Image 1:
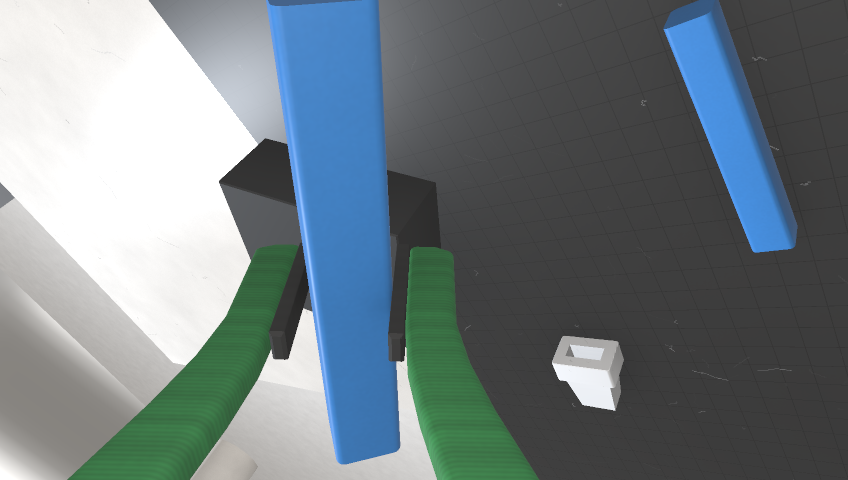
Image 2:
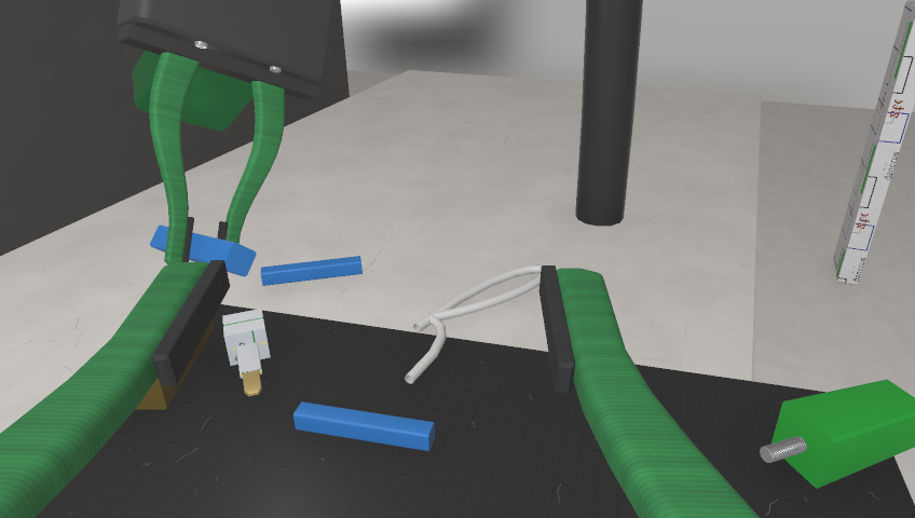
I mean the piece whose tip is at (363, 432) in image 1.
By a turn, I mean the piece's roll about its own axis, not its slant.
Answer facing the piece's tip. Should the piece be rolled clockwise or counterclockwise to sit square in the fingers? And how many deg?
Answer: 17° counterclockwise
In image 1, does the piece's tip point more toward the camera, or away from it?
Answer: away
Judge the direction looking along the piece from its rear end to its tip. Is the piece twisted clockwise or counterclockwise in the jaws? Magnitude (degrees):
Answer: 17° counterclockwise
